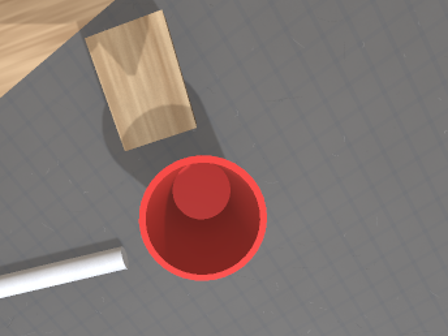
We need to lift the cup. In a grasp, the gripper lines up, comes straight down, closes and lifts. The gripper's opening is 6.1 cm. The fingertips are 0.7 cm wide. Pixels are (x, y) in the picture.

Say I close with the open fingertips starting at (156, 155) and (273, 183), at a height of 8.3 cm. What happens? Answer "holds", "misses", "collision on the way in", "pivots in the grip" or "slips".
slips
